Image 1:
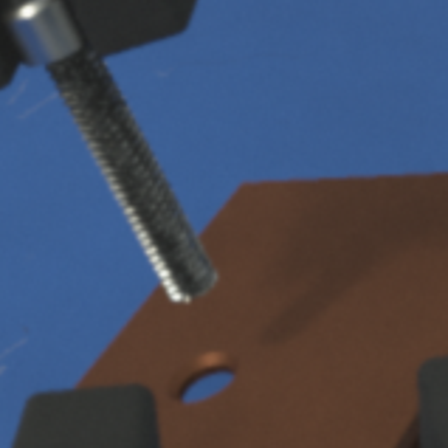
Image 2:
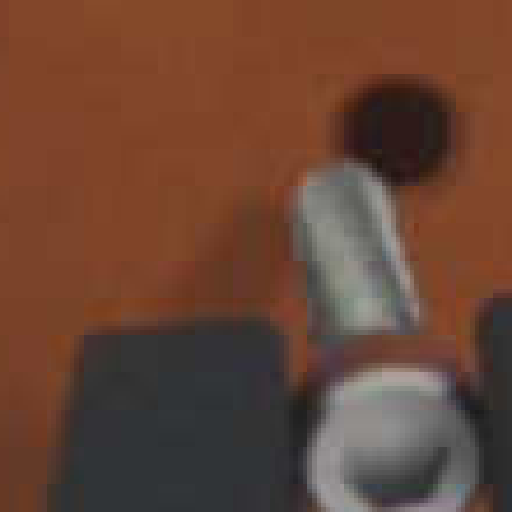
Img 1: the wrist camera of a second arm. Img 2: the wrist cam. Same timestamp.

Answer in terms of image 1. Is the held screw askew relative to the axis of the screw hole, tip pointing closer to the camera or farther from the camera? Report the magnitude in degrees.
closer, 2 degrees
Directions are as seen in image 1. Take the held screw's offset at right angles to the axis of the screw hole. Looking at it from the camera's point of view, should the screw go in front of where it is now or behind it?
behind
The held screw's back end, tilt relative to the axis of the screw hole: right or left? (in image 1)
left
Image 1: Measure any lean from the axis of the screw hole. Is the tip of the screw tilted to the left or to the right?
The tip is tilted to the right.
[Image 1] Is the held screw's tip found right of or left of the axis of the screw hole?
right
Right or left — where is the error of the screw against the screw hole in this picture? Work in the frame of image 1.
Right
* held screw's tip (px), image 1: (194, 287)
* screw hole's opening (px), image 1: (202, 376)
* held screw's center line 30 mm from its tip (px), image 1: (67, 50)
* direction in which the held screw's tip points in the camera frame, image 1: [0.40, 0.73, 0.55]
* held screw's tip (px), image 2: (340, 206)
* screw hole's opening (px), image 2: (398, 141)
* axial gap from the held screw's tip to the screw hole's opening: 11.8 mm
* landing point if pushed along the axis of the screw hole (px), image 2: (336, 149)
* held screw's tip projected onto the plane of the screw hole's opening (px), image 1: (234, 368)
